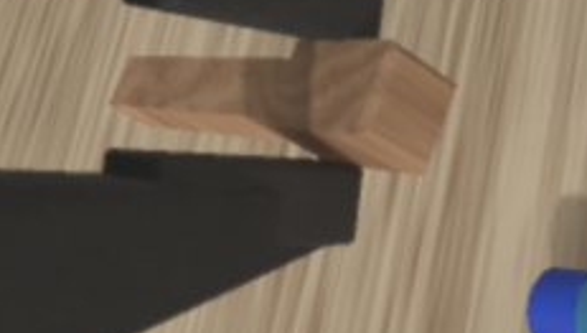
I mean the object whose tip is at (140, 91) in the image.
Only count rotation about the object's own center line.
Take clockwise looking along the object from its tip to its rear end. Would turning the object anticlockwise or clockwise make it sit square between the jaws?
Clockwise
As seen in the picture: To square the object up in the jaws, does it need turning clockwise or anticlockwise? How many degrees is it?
Anticlockwise, 20°
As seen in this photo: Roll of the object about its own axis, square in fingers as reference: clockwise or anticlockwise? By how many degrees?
Clockwise, 20°
